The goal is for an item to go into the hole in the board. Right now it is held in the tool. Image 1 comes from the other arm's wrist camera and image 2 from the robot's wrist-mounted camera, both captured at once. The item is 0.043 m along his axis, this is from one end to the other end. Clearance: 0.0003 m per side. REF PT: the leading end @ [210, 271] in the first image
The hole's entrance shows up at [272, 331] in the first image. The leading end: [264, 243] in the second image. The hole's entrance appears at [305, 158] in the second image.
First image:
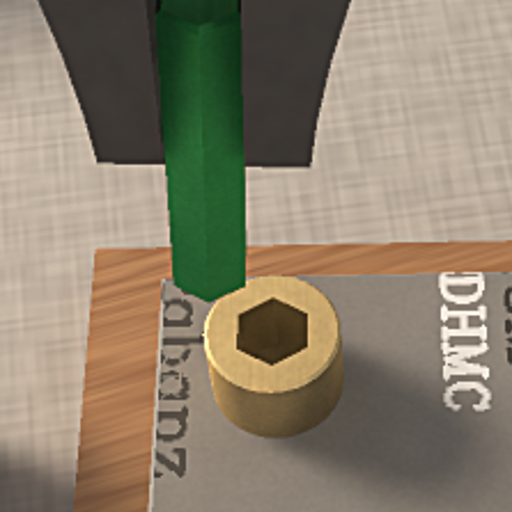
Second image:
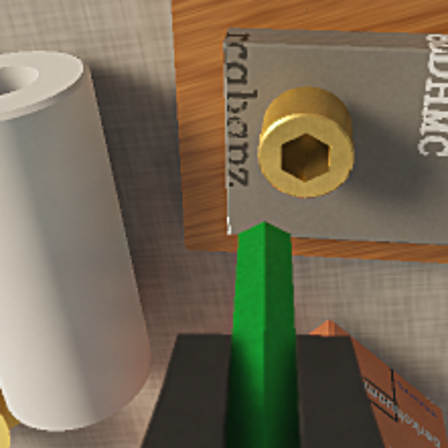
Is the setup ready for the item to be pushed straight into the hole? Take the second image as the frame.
Not yet. Swing the item's rear end 4 degrees left, pivoting on its leading end. Shift the item 5.0 mm right and 4.4 mm toward the camera. Then slide it straight in.
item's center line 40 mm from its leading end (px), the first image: [201, 20]
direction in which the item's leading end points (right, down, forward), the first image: [-0.05, 0.53, 0.85]
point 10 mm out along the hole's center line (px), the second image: [303, 189]
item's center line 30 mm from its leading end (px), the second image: [263, 403]
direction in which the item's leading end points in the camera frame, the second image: [0.01, -0.48, 0.87]
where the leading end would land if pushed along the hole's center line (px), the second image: [273, 178]
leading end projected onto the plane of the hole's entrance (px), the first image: [225, 362]
